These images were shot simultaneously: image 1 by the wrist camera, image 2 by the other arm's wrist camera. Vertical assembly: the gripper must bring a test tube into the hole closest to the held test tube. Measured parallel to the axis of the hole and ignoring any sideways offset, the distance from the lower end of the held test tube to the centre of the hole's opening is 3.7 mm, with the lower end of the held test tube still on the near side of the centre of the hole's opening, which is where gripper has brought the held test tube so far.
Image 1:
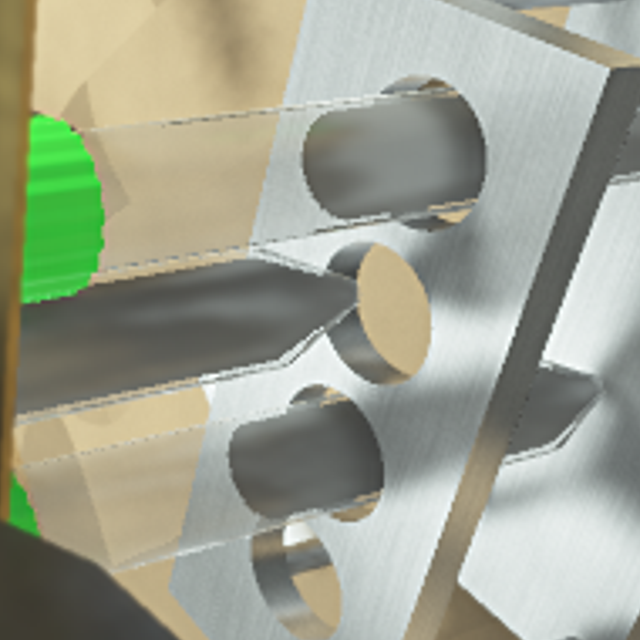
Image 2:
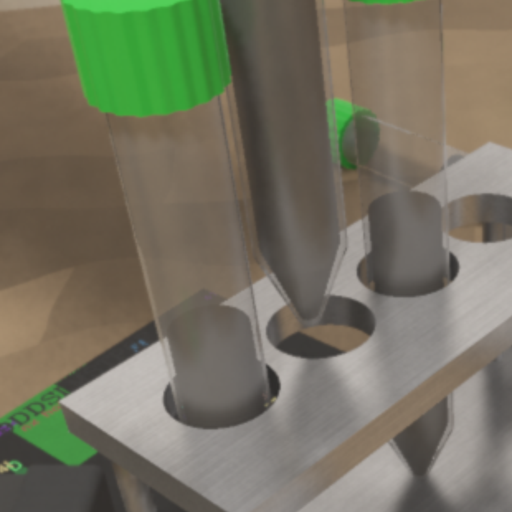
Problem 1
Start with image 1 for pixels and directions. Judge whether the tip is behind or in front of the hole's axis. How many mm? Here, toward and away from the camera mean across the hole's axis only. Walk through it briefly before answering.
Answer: Image 1: tip at (350, 291), hole at (372, 313)
Image 2: tip at (309, 318), hole at (320, 325)
Let g be the gap along the axis, d the offset away from image 1's camera, and s the offset downward in image 1
s ≈ -3.2 mm
In image 1 it looks 1.9 mm out along the axis: 0.73 g + 0.68 d + 0.01 s = 1.9
In image 2 it looks -1.7 mm across the axis (right is positive): 0.99 d + 0.17 s = -1.7
Solving: g = 3.7 mm, d = -1.2 mm
=> in front, 1.2 mm
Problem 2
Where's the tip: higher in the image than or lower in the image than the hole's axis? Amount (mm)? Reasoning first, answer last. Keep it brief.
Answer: Tip at (350, 291), hole at (372, 313)
Gap along the axis ≈ 3.7 mm
Pushed straight in, it lands at (372, 287)
Its miss has a component of 25.3 px toward the top of the picture
Scale that way ≈ 8.02 px/mm
Offset = 25.3 / 8.02 = 3.2 mm
=> higher, 3.2 mm
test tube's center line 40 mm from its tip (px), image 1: (75, 344)
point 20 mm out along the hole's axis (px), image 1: (245, 339)
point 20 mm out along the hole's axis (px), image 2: (307, 220)
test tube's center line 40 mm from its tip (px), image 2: (278, 82)
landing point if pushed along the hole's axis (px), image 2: (312, 336)
